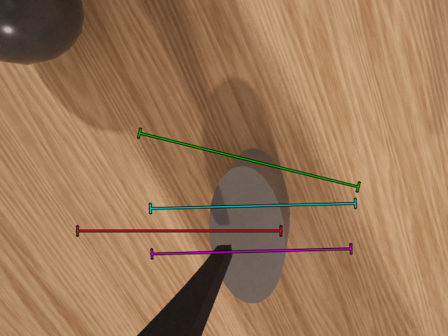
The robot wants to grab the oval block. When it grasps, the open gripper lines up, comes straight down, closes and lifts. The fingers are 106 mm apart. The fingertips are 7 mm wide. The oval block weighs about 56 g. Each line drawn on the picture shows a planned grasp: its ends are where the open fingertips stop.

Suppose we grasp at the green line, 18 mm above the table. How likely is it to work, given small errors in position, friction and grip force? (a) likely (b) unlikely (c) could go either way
b
